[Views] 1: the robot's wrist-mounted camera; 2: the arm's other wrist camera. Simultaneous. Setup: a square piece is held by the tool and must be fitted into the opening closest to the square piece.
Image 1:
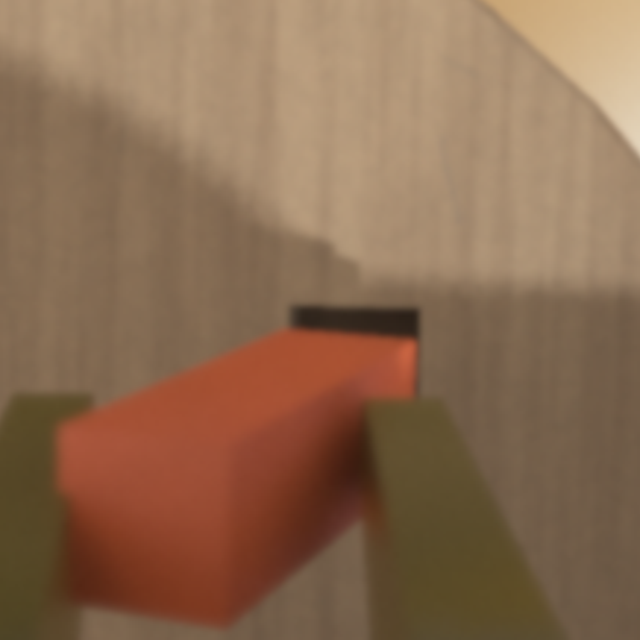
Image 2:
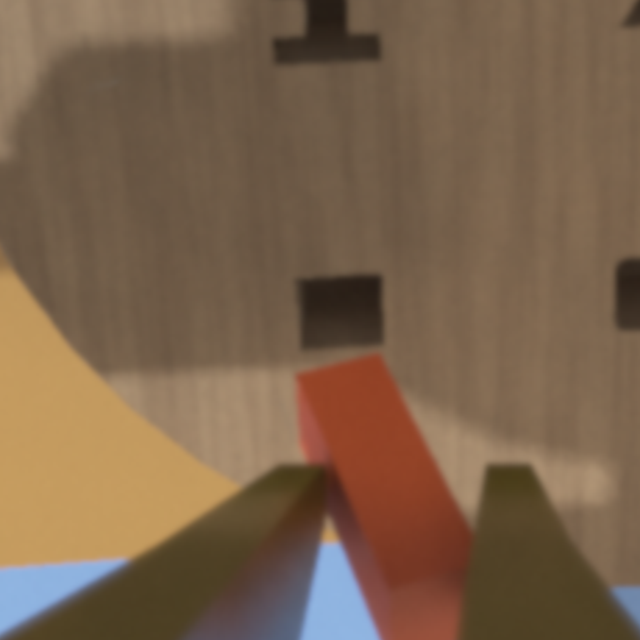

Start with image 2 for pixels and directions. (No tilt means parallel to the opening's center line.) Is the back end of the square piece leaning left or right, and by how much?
Right, 17°
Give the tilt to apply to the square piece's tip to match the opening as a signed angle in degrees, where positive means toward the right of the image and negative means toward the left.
+17°
